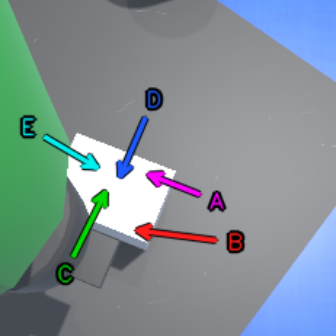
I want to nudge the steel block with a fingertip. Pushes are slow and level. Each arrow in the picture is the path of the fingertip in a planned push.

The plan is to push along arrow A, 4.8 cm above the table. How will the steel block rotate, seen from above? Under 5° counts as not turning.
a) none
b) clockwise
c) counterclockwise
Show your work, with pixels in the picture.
The push goes from (198, 194) to (149, 174).
In the picture, it goes mostly left.
The center of mass is at (113, 195). Projected to the push's height, it's at (111, 187).
The push's line passes above the center of mass.
Pushing left, above the center of mass, turns it counterclockwise.
Answer: c
